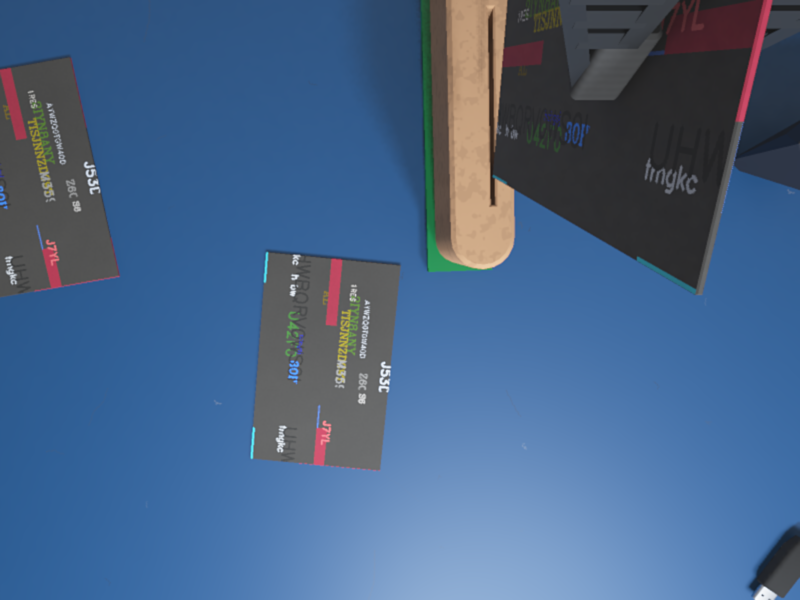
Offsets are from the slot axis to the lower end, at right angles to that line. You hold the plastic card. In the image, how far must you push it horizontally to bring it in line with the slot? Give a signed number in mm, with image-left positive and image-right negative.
-1.7 mm
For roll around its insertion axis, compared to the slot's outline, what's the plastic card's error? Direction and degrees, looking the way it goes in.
Clockwise 1.9°
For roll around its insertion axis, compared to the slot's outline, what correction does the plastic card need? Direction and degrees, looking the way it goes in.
Counterclockwise 1.9°
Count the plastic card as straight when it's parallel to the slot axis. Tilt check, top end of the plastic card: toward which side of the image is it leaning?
Right
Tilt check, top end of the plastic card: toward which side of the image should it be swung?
Left
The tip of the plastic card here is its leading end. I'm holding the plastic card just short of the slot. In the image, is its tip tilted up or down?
Up
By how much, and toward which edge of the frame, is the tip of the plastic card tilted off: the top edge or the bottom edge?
15.7° toward the top edge
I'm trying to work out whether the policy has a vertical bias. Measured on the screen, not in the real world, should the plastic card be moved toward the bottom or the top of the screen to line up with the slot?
Bottom
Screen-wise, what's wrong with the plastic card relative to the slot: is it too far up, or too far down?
It's too far up on the screen.
